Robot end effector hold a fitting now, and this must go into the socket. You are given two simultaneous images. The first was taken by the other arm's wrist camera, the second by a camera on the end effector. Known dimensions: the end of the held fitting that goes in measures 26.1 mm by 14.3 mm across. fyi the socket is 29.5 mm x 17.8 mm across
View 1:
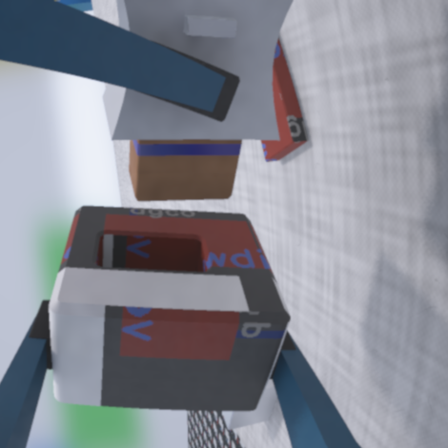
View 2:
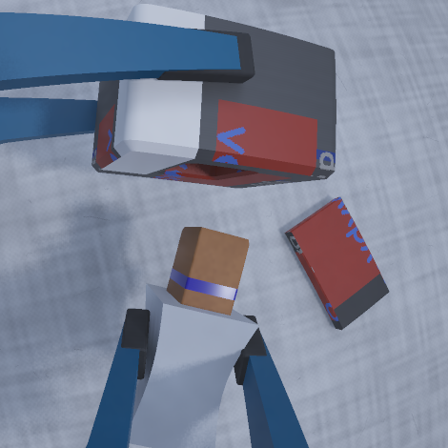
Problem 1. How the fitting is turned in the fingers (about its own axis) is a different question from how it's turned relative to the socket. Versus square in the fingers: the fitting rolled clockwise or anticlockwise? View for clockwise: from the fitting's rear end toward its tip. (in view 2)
Clockwise
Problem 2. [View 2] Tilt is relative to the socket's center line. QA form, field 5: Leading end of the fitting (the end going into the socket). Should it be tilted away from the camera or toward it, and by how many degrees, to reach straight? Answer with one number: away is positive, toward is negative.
-3°
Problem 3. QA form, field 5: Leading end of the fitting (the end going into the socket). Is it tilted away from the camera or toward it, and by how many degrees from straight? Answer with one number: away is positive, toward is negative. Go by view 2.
3°
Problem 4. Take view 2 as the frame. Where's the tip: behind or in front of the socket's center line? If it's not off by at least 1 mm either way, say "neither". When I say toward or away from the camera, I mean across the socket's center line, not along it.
Behind
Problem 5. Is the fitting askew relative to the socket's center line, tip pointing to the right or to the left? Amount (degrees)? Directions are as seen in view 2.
Right, 9°
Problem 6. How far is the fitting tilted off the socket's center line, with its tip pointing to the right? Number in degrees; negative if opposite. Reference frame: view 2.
9
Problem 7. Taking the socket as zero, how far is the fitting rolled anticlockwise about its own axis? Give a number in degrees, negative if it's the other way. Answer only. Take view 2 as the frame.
8
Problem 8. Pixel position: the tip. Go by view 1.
(178, 186)
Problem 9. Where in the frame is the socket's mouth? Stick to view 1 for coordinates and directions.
(151, 249)
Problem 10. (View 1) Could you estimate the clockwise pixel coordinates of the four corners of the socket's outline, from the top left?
(100, 231), (201, 236), (209, 270), (95, 264)
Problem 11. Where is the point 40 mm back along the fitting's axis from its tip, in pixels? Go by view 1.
(192, 40)
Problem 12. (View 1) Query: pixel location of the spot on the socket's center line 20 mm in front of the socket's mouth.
(157, 181)
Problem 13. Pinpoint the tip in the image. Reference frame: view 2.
(214, 232)
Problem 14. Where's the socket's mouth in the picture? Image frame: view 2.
(204, 172)
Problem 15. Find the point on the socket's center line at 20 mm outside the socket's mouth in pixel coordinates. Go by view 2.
(198, 246)
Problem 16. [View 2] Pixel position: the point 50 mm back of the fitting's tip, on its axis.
(168, 394)
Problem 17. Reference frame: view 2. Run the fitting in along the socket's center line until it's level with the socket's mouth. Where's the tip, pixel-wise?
(218, 177)
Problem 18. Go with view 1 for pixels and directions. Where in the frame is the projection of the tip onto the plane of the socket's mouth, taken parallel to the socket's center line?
(173, 237)
